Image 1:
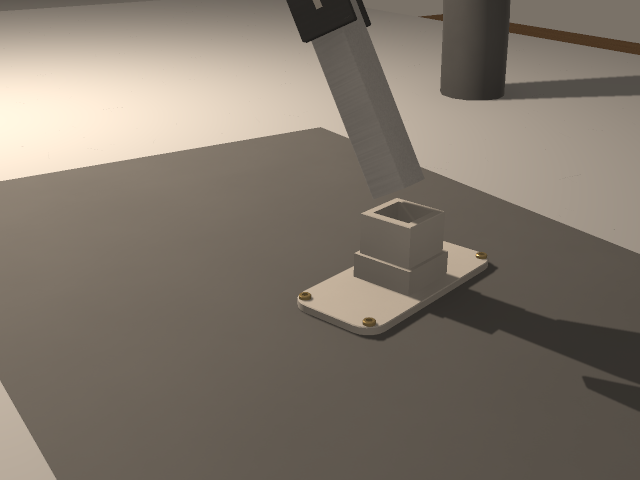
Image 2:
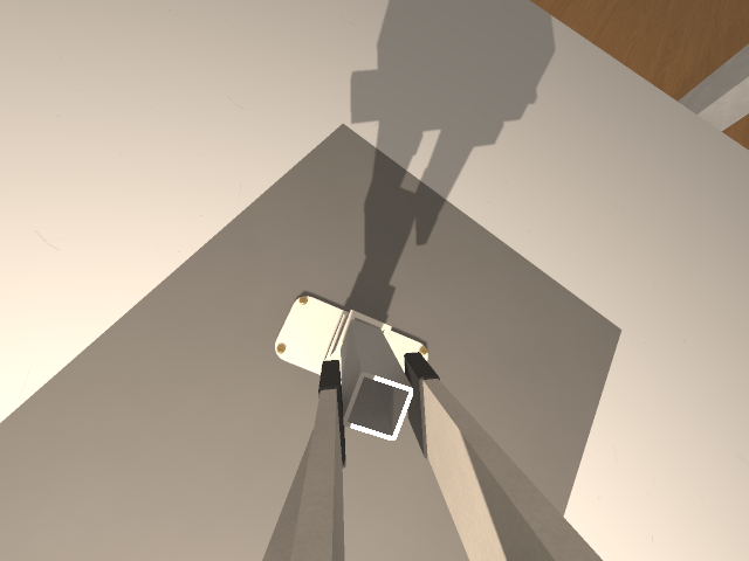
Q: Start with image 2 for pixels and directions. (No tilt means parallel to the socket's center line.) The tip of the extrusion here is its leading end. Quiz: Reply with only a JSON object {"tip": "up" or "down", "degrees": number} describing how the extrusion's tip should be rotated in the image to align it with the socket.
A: {"tip": "down", "degrees": 27.2}
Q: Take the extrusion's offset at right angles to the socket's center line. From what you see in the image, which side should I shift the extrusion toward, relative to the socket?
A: The right
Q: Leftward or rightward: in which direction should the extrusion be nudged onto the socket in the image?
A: Rightward
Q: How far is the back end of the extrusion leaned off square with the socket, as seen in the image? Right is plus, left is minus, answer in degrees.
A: -8.0°
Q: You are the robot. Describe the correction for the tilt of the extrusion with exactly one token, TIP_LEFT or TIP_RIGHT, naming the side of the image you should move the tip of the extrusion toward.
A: TIP_LEFT
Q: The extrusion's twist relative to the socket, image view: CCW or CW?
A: CCW
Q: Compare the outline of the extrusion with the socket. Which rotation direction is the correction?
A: Clockwise
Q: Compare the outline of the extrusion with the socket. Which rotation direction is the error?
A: Counterclockwise
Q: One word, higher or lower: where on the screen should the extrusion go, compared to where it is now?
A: higher
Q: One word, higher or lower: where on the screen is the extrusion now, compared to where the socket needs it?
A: lower
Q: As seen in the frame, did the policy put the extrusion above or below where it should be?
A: Below
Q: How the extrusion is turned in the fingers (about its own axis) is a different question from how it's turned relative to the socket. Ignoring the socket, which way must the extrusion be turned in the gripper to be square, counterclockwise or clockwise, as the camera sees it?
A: It must be turned counterclockwise in the gripper.
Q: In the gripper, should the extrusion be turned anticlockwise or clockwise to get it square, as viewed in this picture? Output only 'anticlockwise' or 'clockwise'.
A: anticlockwise
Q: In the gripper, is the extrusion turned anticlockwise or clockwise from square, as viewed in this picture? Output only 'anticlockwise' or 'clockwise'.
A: clockwise
